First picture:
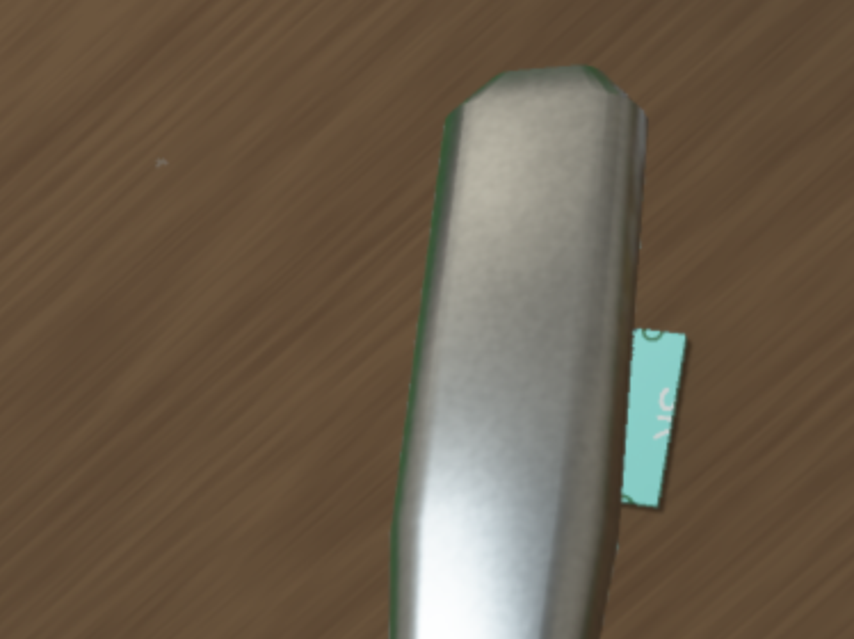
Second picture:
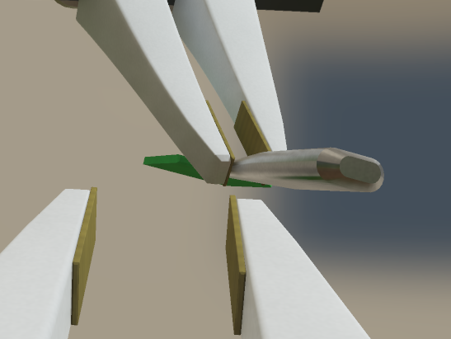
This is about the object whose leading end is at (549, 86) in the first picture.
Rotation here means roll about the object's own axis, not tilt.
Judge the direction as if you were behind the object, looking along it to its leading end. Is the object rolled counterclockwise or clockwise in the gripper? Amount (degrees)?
15 deg counterclockwise
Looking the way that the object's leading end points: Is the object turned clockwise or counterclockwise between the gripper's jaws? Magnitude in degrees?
15 deg counterclockwise
